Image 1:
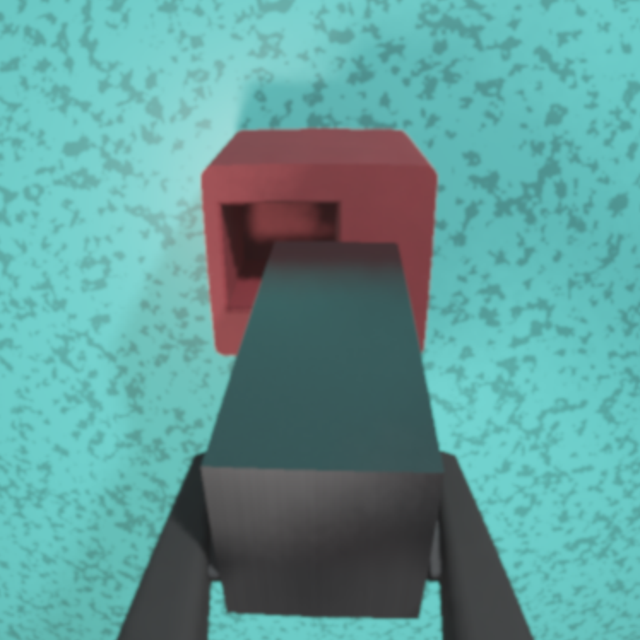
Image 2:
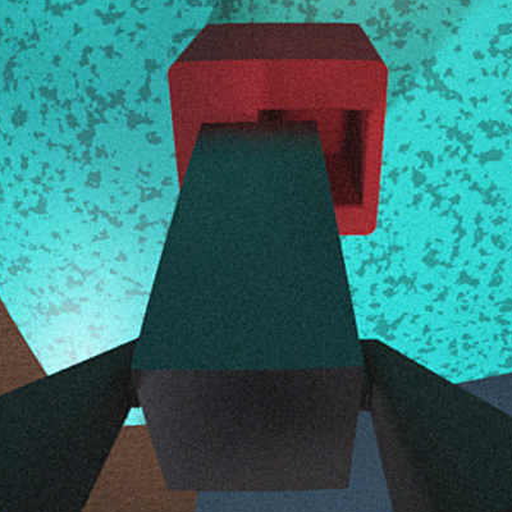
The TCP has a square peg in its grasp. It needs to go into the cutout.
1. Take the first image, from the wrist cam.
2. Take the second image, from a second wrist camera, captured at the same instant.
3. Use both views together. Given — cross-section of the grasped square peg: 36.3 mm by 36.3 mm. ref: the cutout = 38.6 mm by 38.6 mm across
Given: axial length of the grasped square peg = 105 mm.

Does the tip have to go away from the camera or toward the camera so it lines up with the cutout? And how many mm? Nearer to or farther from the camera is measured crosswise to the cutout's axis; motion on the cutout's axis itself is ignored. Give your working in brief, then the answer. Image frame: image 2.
Image 2: tip at x=260, y=172, cutout at x=313, y=159
Image 1: tip at x=336, y=297, cutout at x=280, y=258
Let g be the gap along the axis, d the offset away from image 2's camera, and s the offset to the right in image 2
s ≈ -18.5 mm
In image 2 it looks 2.9 mm out along the axis: 0.41 g + 0.91 d + 0.1 s = 2.9
In image 1 it looks 8.6 mm out along the axis: 0.36 g - 0.92 d + 0.16 s = 8.6
Solving: g = 21.1 mm, d = -4.3 mm
Answer: Away, 4.3 mm
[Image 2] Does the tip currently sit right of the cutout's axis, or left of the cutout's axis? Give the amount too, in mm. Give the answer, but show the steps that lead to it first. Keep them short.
Tip at x=260, y=172, cutout at x=313, y=159
Gap along the axis ≈ 21.3 mm
Pushed straight in, it lands at x=263, y=147
Its miss has a component of 50.6 px left
Scale that way ≈ 2.74 px/mm
Offset = 50.6 / 2.74 = 18.5 mm
Answer: Left, 18.5 mm
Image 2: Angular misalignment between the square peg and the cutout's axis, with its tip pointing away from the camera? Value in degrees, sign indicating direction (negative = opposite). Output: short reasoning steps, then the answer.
If it were straight, the square peg would be seen about 26° from end-on
It's seen about 26° from end-on
Its rear end leans 26 - 26 = 0°
Answer: 0
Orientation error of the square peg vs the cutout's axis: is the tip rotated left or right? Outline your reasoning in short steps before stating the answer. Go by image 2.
Tip at x=260, y=172
50 mm back along its center line: x=256, y=260
If it were straight, that would be at x=249, y=259
The difference has a component of 7.3 px right
At about 3.98 px/mm, that's 7.3 / 3.98 = 1.8 mm
Its rear end leans asin(1.8 / 50) = 2° that way, so its tip points left
Answer: Left
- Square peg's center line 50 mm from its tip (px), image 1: x=331, y=381
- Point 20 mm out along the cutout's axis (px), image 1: x=276, y=281
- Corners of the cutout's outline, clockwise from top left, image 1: x=219, y=205, x=338, y=203, x=337, y=309, x=227, y=310
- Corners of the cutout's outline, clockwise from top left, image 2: x=259, y=110, x=369, y=110, x=362, y=205, x=262, y=205
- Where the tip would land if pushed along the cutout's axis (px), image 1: x=335, y=271
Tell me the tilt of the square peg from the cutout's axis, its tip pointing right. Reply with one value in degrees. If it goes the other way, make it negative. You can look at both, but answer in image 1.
+2
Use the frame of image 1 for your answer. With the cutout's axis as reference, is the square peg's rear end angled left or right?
Left
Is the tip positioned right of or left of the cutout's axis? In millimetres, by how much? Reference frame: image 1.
Right, 18.7 mm
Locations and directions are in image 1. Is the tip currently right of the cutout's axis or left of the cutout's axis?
Right
